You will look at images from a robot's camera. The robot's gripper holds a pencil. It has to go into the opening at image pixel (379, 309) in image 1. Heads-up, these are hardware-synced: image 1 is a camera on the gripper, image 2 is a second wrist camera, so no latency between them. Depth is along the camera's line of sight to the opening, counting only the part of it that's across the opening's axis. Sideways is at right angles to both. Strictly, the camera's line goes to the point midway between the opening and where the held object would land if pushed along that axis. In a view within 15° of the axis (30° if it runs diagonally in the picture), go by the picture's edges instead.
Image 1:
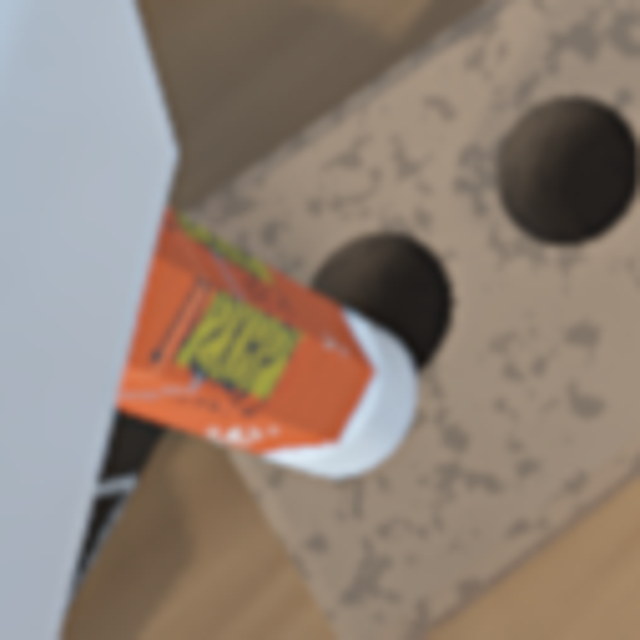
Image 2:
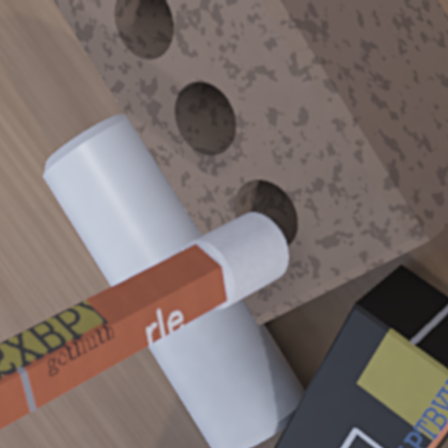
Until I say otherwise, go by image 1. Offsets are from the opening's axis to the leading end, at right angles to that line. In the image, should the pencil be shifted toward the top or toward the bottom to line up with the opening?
Toward the top

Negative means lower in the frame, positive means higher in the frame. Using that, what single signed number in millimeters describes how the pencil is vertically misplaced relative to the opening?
-6 mm

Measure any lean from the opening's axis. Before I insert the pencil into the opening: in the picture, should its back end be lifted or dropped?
Dropped
